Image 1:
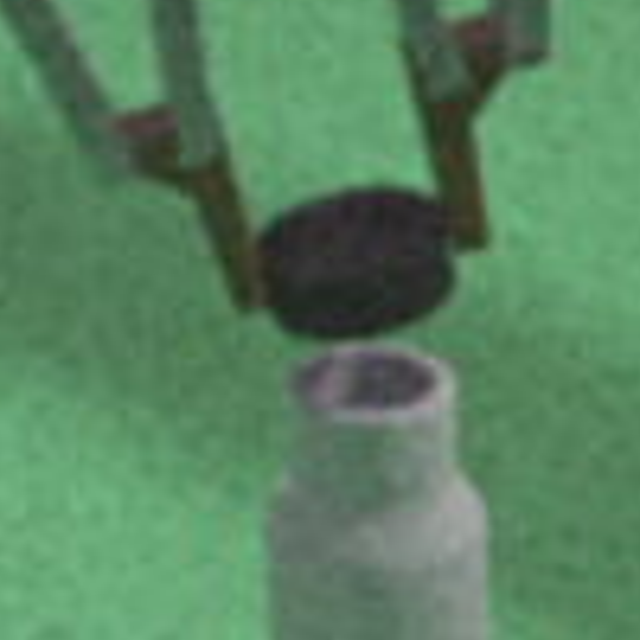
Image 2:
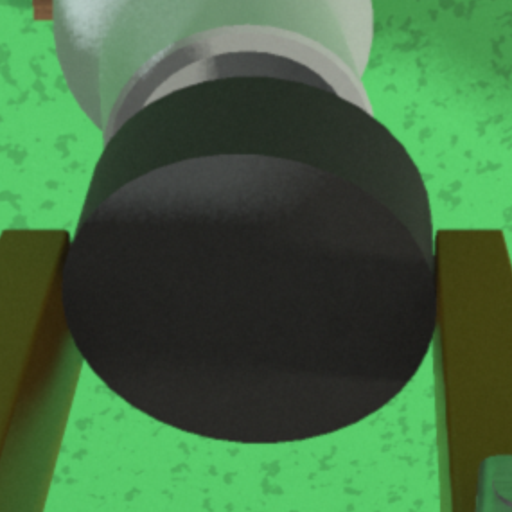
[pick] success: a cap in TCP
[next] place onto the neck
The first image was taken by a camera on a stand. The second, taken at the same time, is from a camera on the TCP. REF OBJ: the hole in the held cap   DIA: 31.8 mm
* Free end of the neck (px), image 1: (368, 380)
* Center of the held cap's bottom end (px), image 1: (363, 295)
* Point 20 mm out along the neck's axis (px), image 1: (365, 281)
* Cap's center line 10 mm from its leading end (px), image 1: (351, 247)
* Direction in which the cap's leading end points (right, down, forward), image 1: [0.27, 0.92, 0.29]
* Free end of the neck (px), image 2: (243, 152)
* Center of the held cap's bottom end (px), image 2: (260, 226)
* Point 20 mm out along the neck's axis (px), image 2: (266, 258)
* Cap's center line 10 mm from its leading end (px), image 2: (253, 288)
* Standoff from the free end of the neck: 0.016 m
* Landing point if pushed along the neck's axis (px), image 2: (241, 141)
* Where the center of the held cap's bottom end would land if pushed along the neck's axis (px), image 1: (366, 377)
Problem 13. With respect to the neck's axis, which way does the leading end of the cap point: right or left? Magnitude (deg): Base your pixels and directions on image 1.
11 deg right
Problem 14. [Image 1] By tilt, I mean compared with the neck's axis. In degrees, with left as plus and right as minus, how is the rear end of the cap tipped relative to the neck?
+11°
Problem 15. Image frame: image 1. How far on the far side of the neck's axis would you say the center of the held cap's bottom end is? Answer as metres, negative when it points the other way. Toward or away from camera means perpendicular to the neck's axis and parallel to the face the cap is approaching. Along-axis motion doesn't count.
0.001
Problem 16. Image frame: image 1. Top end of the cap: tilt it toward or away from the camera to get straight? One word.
away
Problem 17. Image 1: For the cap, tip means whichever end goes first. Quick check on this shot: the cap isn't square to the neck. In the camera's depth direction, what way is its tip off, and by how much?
Away from the camera, 2°
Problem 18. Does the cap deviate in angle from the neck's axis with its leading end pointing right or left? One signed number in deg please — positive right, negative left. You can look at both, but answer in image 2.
11
